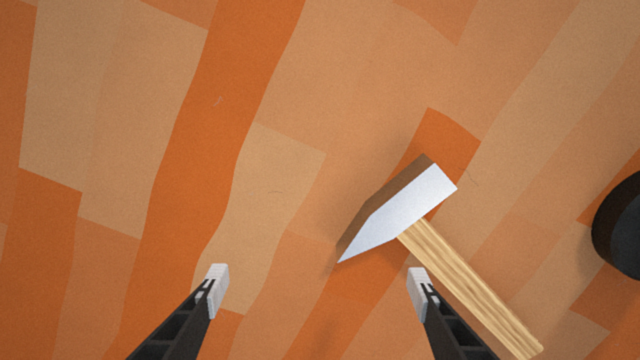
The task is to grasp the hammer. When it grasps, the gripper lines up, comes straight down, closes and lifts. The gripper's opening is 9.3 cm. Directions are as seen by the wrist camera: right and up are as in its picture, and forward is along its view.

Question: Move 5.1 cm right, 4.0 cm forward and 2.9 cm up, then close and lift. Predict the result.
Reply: The fingers miss it, and close on air.

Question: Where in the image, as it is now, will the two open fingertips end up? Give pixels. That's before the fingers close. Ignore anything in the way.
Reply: (324, 210) and (467, 212)

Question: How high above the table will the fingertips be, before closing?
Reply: 2.7 cm

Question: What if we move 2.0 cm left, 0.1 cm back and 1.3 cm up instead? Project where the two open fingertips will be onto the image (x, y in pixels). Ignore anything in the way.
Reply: (188, 248) and (368, 252)

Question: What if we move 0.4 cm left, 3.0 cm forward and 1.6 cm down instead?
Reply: (236, 285) and (386, 288)
